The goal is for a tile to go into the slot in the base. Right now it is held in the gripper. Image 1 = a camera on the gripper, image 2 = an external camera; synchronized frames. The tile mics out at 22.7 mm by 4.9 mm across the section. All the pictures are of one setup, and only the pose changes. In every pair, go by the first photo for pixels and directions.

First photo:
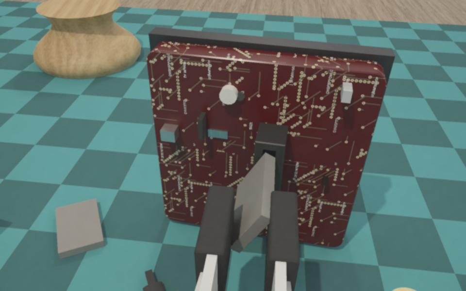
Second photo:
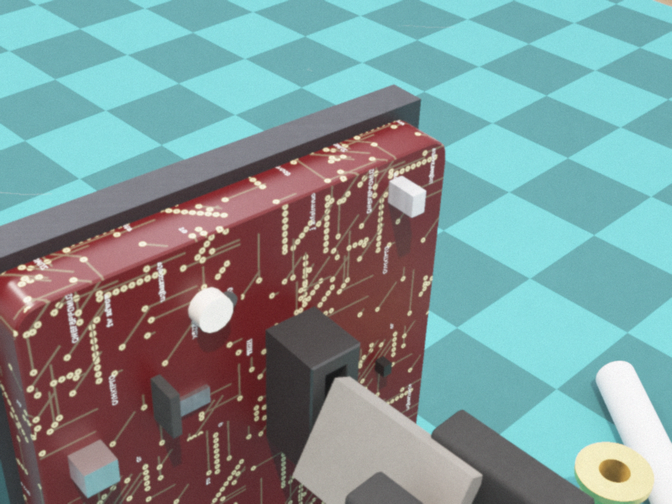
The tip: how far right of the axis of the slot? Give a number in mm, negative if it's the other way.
-4.9
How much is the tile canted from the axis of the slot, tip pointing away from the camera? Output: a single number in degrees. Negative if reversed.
0
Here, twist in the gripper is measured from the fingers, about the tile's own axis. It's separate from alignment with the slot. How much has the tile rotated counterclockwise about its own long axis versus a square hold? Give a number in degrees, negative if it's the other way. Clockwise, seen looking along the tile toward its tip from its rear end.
-29
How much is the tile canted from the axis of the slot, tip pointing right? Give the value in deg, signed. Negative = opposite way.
-5
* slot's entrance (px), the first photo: (267, 172)
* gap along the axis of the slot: 1.4 mm

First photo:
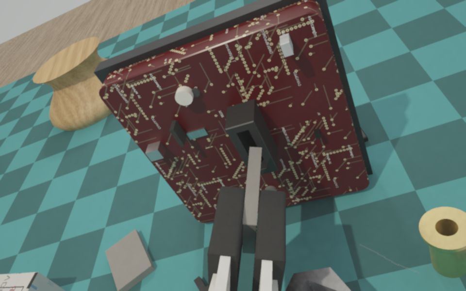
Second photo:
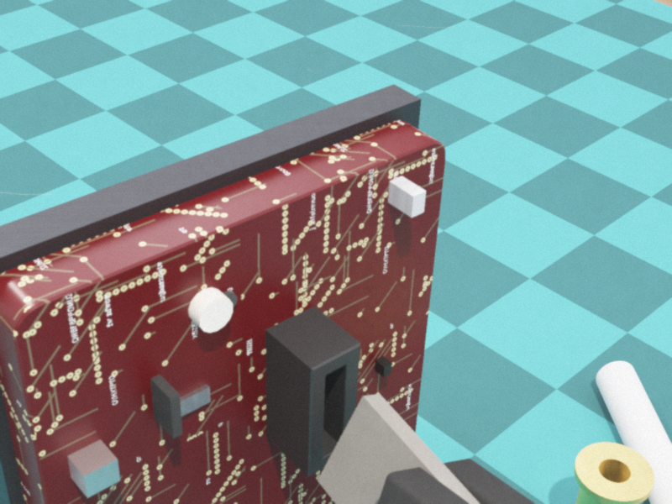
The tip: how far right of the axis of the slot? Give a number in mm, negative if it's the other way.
1.1
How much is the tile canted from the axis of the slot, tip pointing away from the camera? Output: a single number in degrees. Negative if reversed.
-7
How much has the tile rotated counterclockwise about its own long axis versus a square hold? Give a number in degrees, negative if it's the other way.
0
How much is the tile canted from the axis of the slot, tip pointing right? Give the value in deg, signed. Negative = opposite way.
2
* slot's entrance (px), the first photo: (252, 151)
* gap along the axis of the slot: 4.5 mm
